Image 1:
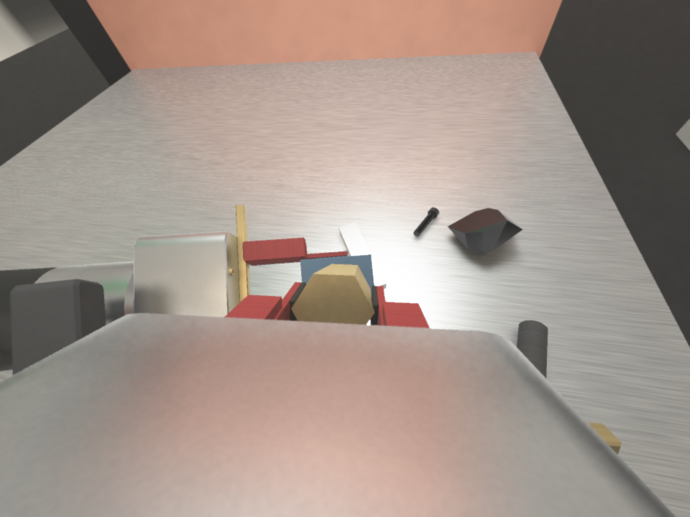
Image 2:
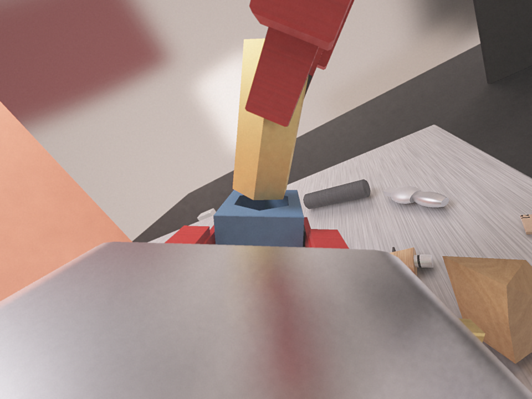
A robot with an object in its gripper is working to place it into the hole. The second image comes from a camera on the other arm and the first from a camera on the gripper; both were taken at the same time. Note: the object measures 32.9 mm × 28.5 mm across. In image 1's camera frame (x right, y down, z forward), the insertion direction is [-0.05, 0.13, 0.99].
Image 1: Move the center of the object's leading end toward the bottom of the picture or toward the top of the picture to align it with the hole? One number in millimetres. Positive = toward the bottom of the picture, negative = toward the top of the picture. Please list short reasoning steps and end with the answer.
Tip at (344, 286), hole at (338, 289)
Gap along the axis ≈ 5.9 mm
Pushed straight in, it lands at (343, 287)
Its miss has a component of 2.3 px toward the top of the picture
Scale that way ≈ 1.53 px/mm
Offset = 2.3 / 1.53 = 1.5 mm
Answer: 1.5
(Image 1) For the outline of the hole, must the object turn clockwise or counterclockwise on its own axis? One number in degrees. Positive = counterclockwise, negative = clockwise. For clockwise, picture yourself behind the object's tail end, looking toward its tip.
7
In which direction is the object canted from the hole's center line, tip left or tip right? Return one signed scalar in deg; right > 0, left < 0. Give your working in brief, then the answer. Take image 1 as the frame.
Tip at (344, 286)
50 mm back along its center line: (336, 301)
If it were straight, that would be at (349, 284)
The difference has a component of 12.1 px left
At about 2.17 px/mm, that's 12.1 / 2.17 = 5.6 mm
Its tail end leans asin(5.6 / 50) = 6° that way, so its tip points right
Answer: 6
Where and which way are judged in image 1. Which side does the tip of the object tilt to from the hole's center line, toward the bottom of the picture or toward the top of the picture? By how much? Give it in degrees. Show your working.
Tip at (344, 286)
50 mm back along its center line: (336, 301)
If it were straight, that would be at (349, 284)
The difference has a component of 17.8 px toward the bottom of the picture
At about 2.19 px/mm, that's 17.8 / 2.19 = 8.1 mm
Its tail end leans asin(8.1 / 50) = 9° that way, so its tip points toward the top of the picture
Answer: Up, 9°
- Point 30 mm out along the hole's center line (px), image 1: (340, 288)
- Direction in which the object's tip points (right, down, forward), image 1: [0.06, -0.04, 1.00]
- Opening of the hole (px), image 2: (262, 200)
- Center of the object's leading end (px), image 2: (260, 188)
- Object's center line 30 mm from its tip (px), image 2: (268, 136)
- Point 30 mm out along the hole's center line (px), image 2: (261, 146)
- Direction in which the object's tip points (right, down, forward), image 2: [-0.14, 0.89, 0.43]
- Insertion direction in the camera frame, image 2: [0.01, 0.95, 0.31]
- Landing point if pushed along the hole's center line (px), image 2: (260, 198)
